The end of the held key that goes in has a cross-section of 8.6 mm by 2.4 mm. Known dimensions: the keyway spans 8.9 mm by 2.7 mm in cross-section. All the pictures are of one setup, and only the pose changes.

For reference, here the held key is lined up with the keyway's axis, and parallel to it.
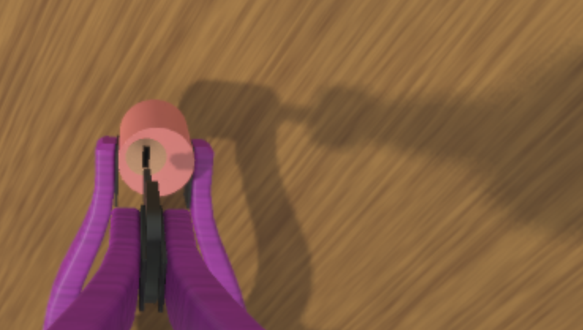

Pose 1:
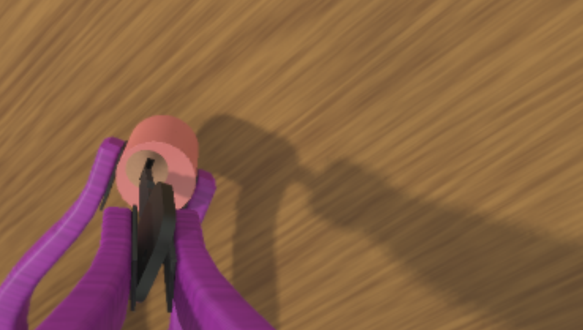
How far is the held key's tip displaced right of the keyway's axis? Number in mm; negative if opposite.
0.0
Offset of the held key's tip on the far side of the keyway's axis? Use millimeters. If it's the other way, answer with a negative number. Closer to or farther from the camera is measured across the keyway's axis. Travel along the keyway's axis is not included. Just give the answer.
0.1
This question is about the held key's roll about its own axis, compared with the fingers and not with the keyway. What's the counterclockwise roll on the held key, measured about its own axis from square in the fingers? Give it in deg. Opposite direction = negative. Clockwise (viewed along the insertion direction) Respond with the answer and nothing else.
-17
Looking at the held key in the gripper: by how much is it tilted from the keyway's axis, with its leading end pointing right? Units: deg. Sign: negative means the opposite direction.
-9

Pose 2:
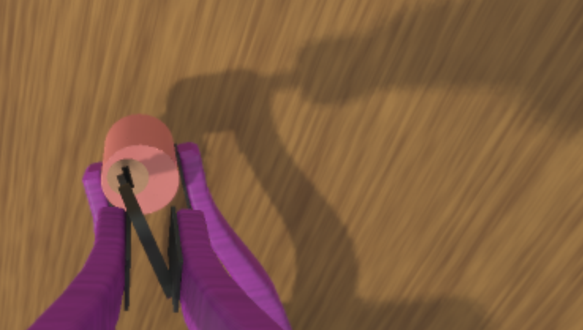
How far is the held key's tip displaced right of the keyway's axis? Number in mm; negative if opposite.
-2.4
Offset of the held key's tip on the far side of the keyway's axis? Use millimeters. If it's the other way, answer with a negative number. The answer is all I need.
-2.9
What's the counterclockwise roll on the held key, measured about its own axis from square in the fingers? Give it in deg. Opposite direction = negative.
24
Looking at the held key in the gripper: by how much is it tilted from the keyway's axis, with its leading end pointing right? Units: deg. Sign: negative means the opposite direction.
-11

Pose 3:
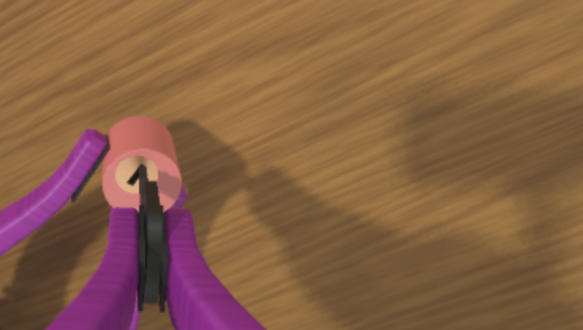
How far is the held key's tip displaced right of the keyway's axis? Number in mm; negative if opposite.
2.0
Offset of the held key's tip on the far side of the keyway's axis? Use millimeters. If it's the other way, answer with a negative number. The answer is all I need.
-2.8
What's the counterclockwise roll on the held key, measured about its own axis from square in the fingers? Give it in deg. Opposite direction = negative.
0
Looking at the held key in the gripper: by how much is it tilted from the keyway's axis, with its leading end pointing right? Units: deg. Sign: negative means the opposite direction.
0

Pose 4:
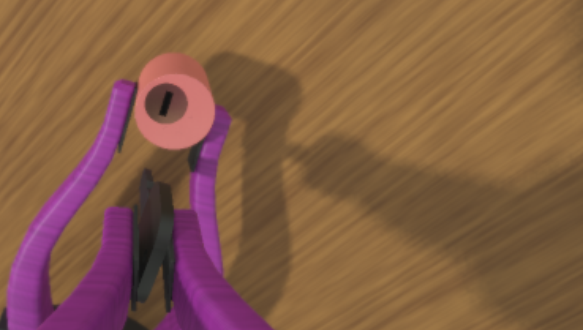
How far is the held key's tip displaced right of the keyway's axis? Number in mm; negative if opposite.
-6.3
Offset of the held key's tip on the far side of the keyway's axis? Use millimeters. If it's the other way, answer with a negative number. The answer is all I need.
20.1
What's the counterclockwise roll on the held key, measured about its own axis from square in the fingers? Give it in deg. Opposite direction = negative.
-15
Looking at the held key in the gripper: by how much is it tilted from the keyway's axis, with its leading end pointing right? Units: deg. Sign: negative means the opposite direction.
-3

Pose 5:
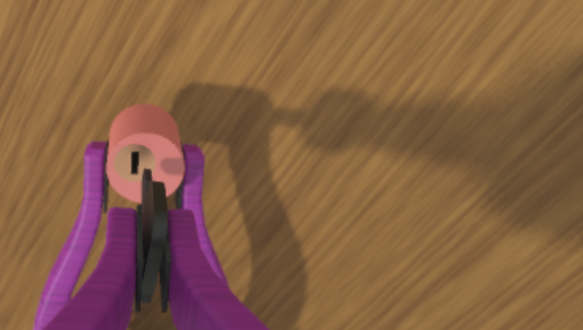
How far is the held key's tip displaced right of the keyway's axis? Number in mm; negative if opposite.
3.9
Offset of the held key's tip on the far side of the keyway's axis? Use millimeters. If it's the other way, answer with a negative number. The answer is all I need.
-0.2
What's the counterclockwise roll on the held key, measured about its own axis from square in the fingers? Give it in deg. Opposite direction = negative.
-8
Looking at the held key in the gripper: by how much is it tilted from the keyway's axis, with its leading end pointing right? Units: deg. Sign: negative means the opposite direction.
0

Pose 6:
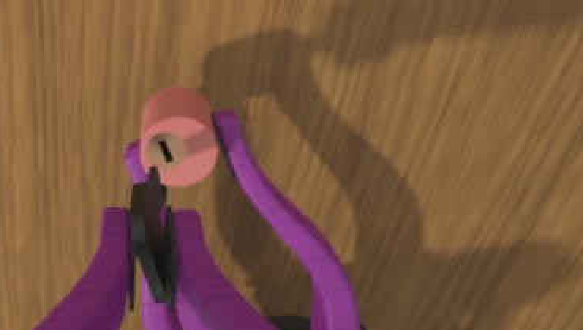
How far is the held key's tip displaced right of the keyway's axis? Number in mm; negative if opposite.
-3.9
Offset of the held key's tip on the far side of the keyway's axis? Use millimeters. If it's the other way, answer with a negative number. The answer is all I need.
1.6
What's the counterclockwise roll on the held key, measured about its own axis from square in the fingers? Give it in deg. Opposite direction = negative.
19
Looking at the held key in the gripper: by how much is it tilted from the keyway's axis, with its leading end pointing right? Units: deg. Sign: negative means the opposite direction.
0

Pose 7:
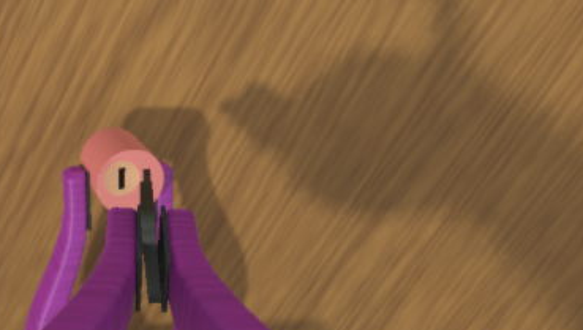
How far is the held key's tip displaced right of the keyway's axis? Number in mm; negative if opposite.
1.4
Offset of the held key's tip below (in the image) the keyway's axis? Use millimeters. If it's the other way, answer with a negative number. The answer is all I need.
-12.4
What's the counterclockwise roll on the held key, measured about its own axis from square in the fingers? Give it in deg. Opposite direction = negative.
7
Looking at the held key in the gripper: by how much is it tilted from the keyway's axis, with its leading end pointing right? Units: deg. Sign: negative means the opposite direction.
17
